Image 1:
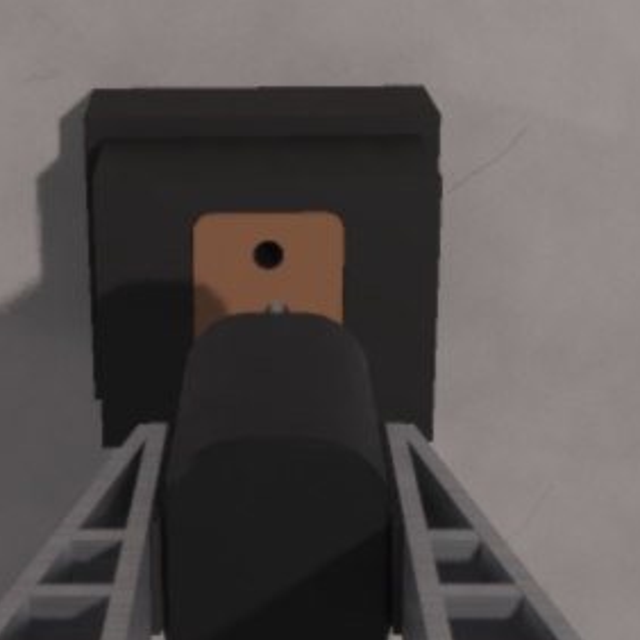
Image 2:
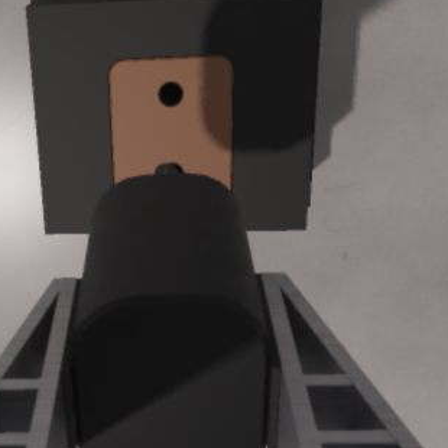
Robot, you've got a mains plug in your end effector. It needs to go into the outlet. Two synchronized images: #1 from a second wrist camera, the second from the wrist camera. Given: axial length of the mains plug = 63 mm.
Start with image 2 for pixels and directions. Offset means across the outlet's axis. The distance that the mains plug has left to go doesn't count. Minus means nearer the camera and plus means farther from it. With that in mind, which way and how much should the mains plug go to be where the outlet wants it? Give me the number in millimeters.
-5.8 mm
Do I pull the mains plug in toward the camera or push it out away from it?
Pull it in toward the camera, 5.8 mm.
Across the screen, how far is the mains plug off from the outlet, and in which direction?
1.0 mm to the right
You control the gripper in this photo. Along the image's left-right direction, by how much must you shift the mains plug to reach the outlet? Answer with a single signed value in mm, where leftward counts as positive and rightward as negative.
+1.0 mm
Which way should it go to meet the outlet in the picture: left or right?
Left
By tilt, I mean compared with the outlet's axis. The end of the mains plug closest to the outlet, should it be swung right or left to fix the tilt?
It should be swung right.
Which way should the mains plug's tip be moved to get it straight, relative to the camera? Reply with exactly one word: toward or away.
away
